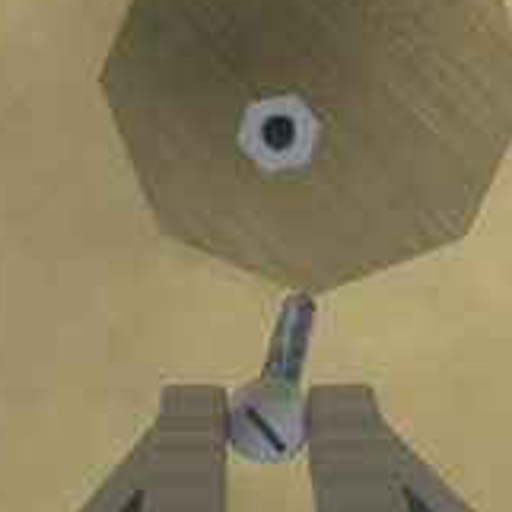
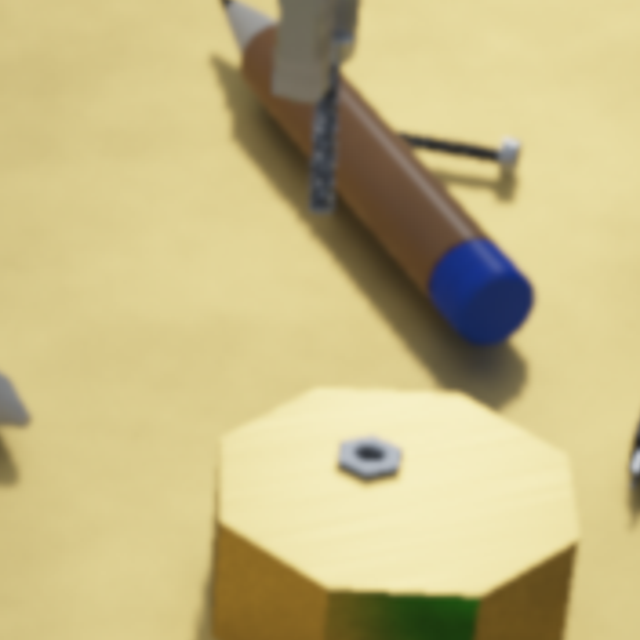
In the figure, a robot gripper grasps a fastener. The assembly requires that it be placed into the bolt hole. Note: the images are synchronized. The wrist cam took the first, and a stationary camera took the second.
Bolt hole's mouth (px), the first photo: [279, 132]
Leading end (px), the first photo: [299, 308]
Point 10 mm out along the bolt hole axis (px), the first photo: [281, 145]
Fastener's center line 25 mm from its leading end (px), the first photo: [272, 406]
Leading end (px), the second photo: [320, 210]
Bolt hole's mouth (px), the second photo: [370, 453]
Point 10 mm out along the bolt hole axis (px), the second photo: [375, 403]
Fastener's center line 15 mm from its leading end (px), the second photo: [325, 123]
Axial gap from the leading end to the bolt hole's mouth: 44.6 mm
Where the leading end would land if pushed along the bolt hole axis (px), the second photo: [300, 437]
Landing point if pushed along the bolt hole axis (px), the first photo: [284, 215]
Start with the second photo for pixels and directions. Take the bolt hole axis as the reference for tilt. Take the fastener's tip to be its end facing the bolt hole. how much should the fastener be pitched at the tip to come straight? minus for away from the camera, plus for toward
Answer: -9.3°
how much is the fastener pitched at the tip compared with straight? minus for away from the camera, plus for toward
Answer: +9.3°
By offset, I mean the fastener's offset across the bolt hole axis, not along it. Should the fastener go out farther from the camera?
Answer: No
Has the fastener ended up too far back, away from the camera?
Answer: Yes
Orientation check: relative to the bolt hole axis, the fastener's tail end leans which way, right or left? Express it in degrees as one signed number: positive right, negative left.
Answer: -1.8
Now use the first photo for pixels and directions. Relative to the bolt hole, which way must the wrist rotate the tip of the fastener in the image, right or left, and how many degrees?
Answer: Left, 8.5 degrees
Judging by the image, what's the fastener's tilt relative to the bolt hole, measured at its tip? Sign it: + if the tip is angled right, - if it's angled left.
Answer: 8.5°
